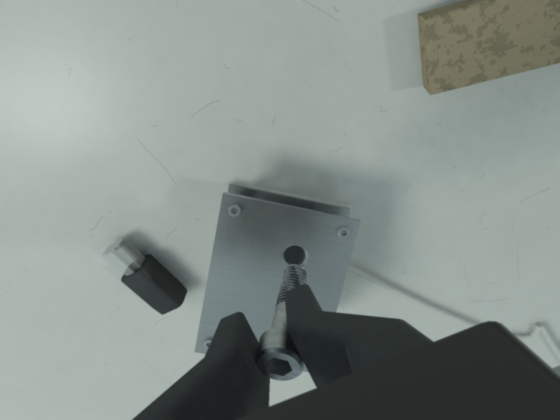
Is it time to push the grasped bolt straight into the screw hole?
Not yet. Tilt the grasped bolt's tail end 11° right and 17° closer to the camera, pivoting on its tip. Shift the grasped bolt 0.7 mm right and 3.5 mm farther from the camera. Then guide it straight in.
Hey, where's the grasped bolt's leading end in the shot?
(295, 273)
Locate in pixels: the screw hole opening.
(294, 256)
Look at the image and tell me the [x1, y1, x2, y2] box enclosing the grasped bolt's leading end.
[283, 264, 306, 282]
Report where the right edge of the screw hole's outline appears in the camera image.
(305, 255)
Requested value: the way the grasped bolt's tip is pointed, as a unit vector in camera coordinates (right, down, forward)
[0.15, -0.52, 0.84]
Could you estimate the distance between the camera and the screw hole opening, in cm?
14.9 cm
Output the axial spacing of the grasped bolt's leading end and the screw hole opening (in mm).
24.6
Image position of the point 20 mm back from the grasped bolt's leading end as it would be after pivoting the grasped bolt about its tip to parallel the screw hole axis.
(298, 301)
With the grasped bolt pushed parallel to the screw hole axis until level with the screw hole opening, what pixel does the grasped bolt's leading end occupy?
(291, 248)
